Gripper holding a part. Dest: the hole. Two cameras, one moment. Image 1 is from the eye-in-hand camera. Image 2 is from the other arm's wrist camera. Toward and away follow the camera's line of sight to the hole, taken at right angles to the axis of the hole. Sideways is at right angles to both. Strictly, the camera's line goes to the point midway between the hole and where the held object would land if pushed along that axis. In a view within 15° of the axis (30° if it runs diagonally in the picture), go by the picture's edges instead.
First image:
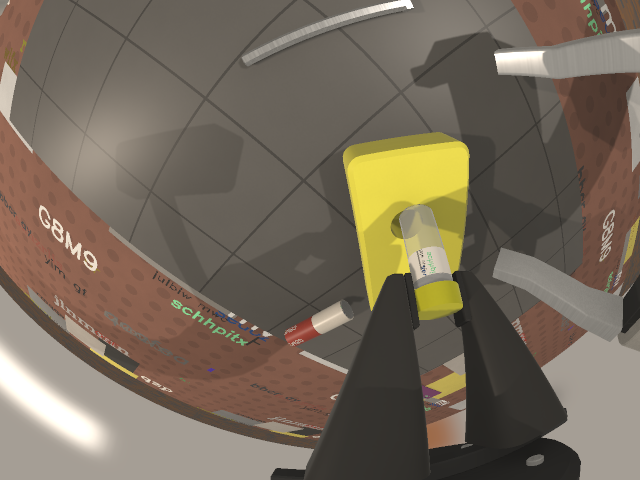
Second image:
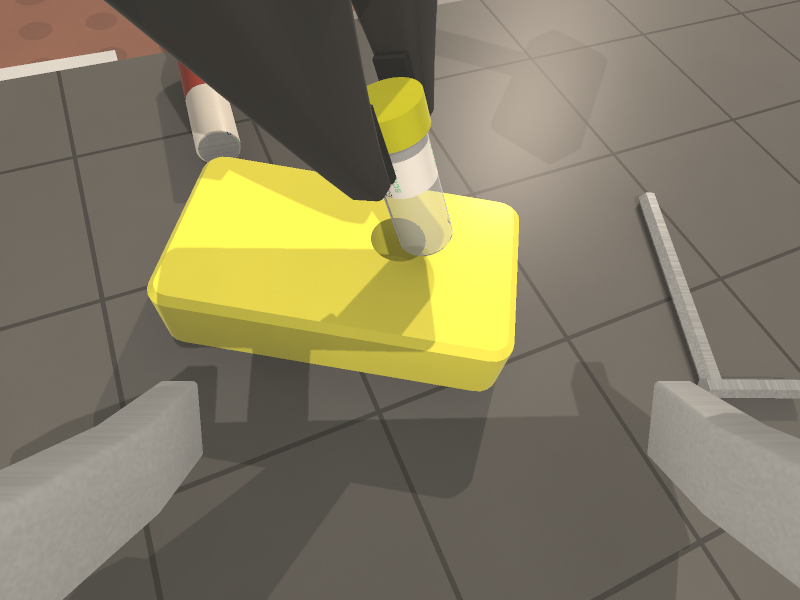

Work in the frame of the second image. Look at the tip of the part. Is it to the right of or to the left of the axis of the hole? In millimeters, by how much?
Right, 7.4 mm
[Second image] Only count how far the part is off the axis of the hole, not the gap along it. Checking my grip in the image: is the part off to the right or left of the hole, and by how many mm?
Right, 7.4 mm
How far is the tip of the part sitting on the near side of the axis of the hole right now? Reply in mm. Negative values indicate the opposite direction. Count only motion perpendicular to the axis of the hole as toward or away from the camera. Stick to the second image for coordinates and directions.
+2.3
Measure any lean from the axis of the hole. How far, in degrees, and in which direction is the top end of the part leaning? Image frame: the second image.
21° to the left
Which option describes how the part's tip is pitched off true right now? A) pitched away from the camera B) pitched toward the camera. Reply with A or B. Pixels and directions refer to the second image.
B
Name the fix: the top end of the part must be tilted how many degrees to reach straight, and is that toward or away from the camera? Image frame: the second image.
6 degrees toward the camera
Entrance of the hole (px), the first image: (407, 224)
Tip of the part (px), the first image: (415, 214)
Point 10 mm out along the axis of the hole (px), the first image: (414, 237)
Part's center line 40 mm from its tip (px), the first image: (438, 311)
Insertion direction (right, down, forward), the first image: [-0.01, -0.56, 0.83]
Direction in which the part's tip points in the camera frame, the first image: [0.00, -0.83, 0.56]
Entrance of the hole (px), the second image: (398, 239)
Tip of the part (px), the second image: (427, 238)
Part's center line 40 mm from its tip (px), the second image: (384, 100)
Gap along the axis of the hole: 5.1 mm
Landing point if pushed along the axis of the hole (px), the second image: (424, 250)
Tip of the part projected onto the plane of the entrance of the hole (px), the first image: (411, 208)
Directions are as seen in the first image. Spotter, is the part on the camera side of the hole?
Yes
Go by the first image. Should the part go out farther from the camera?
Yes
